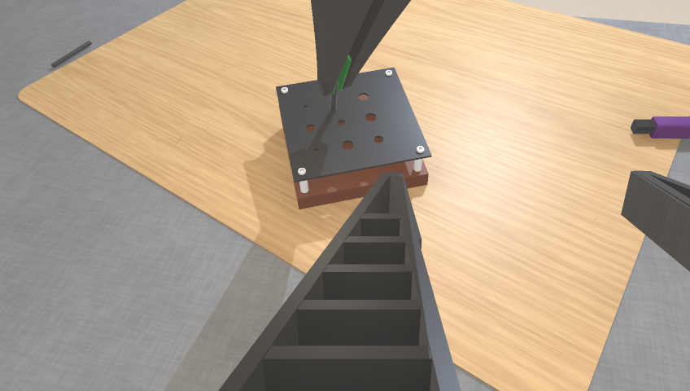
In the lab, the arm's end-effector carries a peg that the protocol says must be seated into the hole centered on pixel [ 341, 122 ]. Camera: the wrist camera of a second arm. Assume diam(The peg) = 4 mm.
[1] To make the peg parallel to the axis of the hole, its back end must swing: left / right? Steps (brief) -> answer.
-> Tip at [332, 110]
10 mm back along its center line: [333, 100]
If it were straight, that would be at [332, 99]
The difference has a component of 1.2 px right
At about 1.59 px/mm, that's 1.2 / 1.59 = 0.8 mm
Its back end leans asin(0.8 / 10) = 5° that way, so its tip points left
Final answer: left

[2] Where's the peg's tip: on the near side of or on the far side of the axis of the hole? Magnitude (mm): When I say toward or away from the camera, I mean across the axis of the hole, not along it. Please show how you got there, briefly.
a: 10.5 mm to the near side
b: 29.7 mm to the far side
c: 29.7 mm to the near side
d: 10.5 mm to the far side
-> Tip at [332, 110], hole at [341, 122]
Gap along the axis ≈ 0.4 mm
Pushed straight in, it lands at [333, 110]
Its miss has a component of 11.8 px to the far side
Scale that way ≈ 1.12 px/mm
Offset = 11.8 / 1.12 = 10.5 mm
Final answer: d

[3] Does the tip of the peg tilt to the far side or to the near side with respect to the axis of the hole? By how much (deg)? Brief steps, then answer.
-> If it were straight, the peg would be seen about 45° from end-on
It's seen about 37° from end-on
Its back end leans 45 - 37 = 8° to the near side, so its tip points to the far side
Final answer: 8 degrees to the far side

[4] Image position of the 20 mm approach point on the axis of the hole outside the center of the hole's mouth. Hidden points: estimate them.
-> [340, 99]

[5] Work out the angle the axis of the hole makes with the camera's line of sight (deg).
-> 44

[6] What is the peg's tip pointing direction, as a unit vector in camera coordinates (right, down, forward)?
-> [-0.06, 0.47, 0.88]

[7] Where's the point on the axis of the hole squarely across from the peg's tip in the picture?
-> [341, 121]
